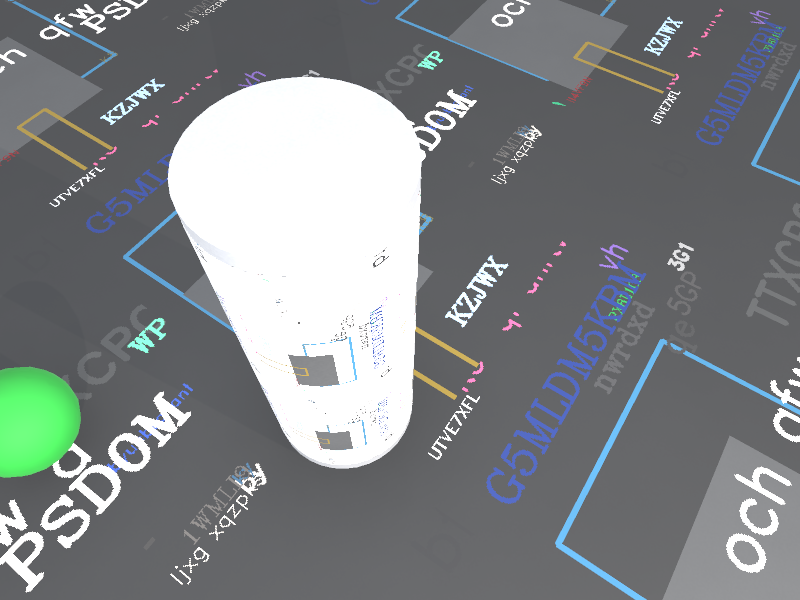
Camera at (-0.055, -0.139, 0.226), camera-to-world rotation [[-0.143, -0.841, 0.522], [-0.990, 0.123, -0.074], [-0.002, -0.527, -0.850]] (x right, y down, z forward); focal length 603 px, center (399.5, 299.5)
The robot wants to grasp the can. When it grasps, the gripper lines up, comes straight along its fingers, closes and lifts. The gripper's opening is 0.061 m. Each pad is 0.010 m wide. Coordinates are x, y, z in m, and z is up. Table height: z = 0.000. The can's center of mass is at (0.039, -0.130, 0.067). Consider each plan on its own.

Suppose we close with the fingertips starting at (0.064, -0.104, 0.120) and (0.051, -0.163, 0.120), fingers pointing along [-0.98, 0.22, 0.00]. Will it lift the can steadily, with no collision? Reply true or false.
false

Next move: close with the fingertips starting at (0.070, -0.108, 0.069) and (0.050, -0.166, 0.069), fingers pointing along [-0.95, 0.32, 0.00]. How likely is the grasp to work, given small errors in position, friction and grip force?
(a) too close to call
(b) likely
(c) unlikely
c

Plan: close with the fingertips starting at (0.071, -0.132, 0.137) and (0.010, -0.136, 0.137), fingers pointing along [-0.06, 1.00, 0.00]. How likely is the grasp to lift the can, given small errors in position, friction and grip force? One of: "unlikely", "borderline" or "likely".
borderline

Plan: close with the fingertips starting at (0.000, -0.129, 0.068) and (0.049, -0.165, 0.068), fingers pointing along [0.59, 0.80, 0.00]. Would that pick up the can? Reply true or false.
false

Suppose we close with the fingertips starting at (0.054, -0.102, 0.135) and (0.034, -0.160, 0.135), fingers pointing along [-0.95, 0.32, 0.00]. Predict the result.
It's held firmly, and lifts cleanly.

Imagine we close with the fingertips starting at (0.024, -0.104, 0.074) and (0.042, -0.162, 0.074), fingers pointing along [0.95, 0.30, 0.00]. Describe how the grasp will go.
It's held firmly, and lifts cleanly.

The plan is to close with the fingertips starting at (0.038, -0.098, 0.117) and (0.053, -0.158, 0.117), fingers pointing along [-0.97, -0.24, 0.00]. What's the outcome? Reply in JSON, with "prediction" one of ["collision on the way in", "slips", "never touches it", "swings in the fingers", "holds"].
{"prediction": "holds"}

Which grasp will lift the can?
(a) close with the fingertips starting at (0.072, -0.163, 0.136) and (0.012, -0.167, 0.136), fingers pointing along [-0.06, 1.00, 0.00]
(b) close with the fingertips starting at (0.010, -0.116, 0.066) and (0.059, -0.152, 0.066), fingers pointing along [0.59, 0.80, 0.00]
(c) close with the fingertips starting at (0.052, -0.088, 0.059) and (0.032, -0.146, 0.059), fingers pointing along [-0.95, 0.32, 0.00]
(b)

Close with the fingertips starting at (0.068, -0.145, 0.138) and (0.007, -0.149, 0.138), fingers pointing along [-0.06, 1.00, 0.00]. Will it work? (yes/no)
no

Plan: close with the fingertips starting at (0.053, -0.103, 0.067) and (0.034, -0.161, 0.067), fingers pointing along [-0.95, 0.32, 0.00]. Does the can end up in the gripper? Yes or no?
Yes
